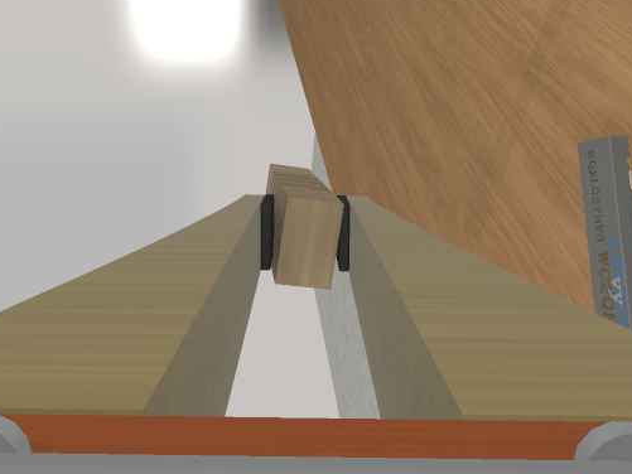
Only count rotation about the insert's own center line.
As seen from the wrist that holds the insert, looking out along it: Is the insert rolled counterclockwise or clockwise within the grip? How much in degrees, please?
Clockwise, 7.9 deg
